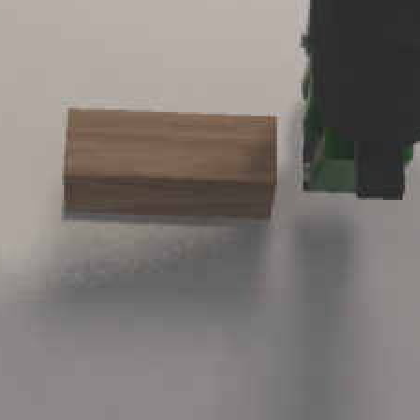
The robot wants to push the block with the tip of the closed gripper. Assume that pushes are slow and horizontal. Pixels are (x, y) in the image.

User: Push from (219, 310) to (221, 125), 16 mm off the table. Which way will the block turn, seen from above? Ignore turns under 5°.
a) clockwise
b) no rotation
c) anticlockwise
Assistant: c
